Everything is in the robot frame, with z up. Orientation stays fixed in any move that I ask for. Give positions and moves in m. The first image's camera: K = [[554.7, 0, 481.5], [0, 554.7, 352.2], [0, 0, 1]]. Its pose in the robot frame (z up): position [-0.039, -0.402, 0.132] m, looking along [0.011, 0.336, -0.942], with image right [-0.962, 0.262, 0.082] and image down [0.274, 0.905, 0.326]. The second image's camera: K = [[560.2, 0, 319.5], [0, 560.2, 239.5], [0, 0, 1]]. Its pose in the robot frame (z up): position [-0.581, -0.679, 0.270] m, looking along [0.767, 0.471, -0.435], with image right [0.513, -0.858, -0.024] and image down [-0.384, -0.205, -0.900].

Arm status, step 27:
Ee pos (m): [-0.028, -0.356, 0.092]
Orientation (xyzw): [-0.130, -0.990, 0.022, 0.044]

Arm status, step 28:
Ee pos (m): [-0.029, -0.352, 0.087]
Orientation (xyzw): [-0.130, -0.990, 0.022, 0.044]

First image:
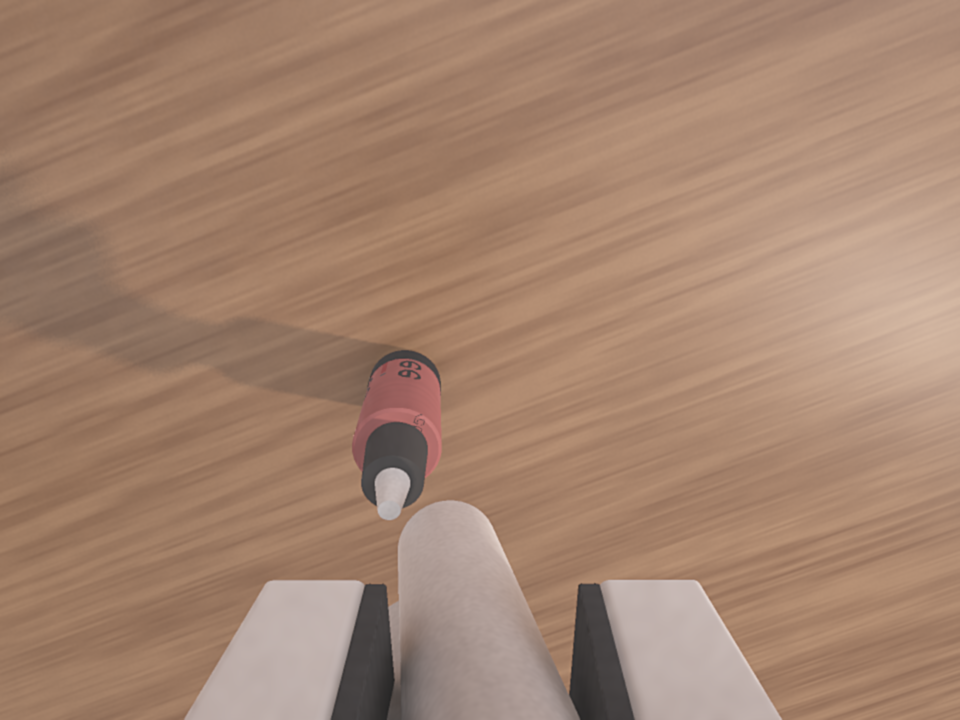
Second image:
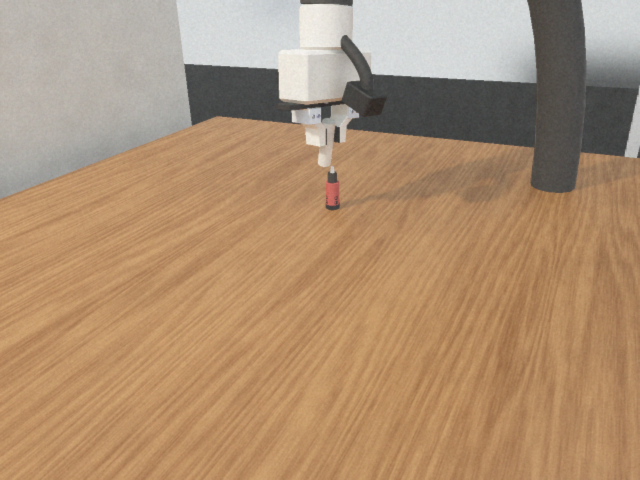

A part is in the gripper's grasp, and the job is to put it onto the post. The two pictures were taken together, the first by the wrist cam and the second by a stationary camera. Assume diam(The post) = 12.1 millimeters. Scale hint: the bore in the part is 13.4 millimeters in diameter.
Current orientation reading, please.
[-0.130, -0.990, 0.022, 0.044]
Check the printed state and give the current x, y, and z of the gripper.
[-0.029, -0.352, 0.087]
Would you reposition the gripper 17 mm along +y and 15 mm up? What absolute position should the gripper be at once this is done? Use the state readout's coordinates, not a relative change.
[-0.029, -0.335, 0.102]
